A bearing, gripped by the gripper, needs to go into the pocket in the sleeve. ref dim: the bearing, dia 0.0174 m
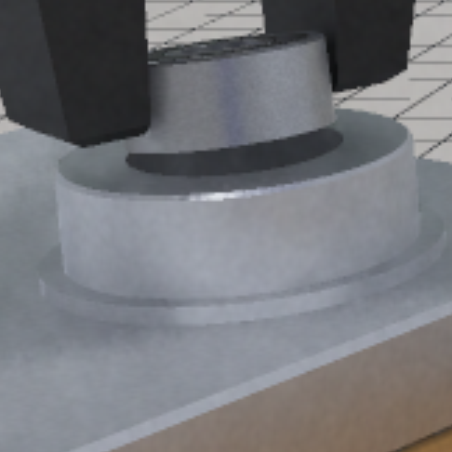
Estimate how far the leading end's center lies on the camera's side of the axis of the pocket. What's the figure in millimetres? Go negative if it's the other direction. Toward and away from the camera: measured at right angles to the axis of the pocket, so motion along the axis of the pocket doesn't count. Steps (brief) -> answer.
Leading end at [231, 133], pocket at [235, 147]
Gap along the axis ≈ 1.2 mm
Pushed straight in, it lands at [232, 148]
Its miss has a component of 0.2 px further from the camera
Scale that way ≈ 2.82 px/mm
Offset = 0.2 / 2.82 = 0.1 mm
So: -0.1
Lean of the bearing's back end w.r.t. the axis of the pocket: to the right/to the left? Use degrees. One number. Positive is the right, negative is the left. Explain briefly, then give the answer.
Leading end at [231, 133]
10 mm back along its center line: [215, 16]
If it were straight, that would be at [220, 17]
The difference has a component of 5.4 px to the left
At about 12.35 px/mm, that's 5.4 / 12.35 = 0.4 mm
Its back end leans asin(0.4 / 10) = 2° that way, so its leading end points to the right
So: -2
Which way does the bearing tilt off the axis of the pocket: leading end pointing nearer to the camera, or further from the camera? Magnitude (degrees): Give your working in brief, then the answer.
If it were straight, the bearing would be seen about 77° from end-on
It's seen about 83° from end-on
Its back end leans 83 - 77 = 6° further from the camera, so its leading end points nearer to the camera
So: 6 deg nearer
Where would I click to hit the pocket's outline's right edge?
[343, 136]
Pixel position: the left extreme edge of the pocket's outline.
[125, 159]
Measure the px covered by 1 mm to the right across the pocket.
12.2
